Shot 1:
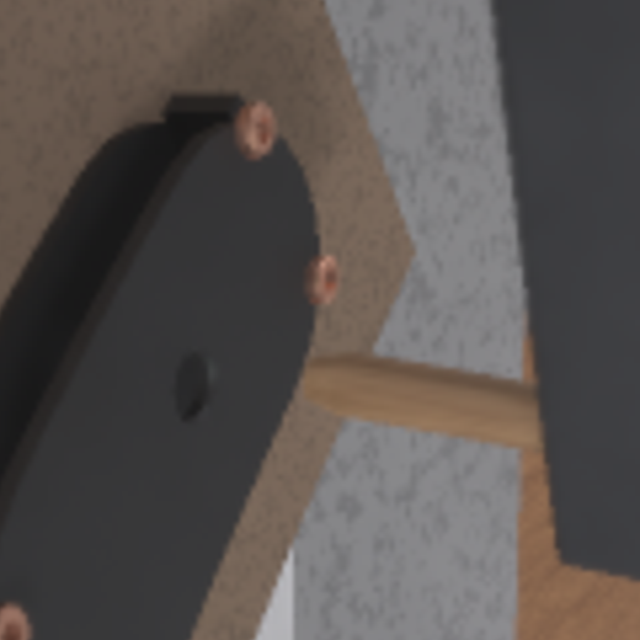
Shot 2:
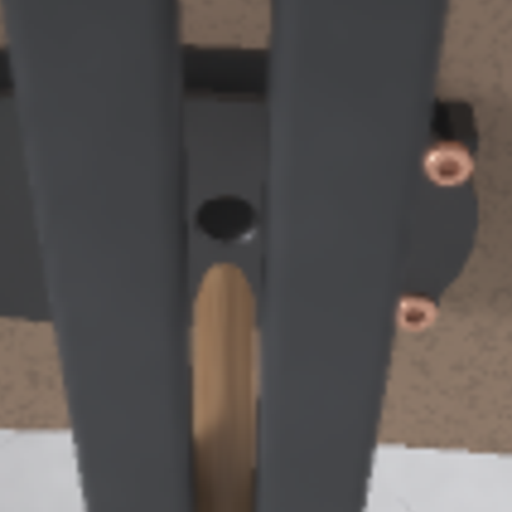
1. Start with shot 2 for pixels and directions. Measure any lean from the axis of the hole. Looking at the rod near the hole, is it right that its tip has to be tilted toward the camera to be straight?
No
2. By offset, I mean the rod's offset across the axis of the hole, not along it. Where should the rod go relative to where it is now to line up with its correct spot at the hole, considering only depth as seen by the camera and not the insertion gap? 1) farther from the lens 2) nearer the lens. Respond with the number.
1
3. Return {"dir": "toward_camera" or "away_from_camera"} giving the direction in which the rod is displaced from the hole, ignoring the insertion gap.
{"dir": "toward_camera"}
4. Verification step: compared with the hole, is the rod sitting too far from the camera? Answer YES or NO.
NO
